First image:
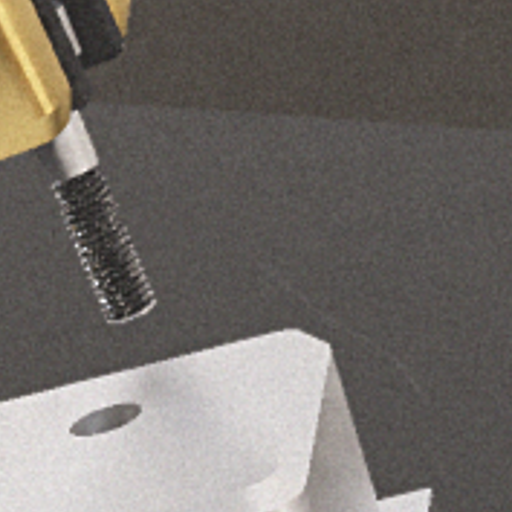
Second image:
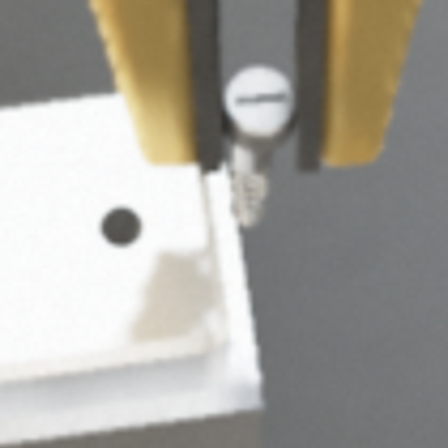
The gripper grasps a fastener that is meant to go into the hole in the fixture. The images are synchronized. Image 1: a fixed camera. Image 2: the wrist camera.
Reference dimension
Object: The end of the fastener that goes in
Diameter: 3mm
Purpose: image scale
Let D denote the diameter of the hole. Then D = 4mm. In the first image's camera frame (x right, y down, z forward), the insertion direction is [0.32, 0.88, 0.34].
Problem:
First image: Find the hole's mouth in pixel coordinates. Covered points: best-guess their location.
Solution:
(105, 419)
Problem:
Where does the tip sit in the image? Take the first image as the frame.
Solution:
(132, 313)
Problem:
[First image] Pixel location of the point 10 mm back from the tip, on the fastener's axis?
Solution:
(62, 145)
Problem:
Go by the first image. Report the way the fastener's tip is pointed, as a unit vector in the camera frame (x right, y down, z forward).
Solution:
[0.40, 0.88, 0.25]
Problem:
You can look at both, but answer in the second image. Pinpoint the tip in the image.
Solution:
(245, 210)
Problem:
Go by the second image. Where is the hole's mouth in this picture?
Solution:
(121, 226)
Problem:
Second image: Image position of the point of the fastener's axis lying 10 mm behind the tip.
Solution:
(254, 149)
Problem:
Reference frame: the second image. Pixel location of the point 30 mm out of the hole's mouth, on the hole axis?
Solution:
(99, 61)
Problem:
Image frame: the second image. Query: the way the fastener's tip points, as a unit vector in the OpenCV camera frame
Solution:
[-0.06, 0.25, 0.97]
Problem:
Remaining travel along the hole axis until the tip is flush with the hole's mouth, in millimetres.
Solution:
2 mm
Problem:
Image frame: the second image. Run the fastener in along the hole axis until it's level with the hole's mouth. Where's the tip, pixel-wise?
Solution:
(245, 219)
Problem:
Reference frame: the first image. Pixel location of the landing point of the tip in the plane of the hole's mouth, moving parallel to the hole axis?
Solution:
(142, 344)
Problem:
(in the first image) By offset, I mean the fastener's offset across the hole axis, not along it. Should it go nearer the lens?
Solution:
Yes
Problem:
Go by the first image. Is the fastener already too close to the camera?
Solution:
No
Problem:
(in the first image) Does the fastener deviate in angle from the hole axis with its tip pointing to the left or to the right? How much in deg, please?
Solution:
4° right
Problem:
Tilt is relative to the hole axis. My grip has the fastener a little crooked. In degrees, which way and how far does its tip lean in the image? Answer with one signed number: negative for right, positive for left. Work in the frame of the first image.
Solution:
-4°
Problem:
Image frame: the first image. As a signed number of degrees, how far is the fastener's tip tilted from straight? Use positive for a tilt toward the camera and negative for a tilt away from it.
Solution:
+5°
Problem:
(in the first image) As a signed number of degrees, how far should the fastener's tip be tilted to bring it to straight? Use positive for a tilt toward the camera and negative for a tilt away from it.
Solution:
-5°
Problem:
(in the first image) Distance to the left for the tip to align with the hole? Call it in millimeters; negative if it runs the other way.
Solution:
+3
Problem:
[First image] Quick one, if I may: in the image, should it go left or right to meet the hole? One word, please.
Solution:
left
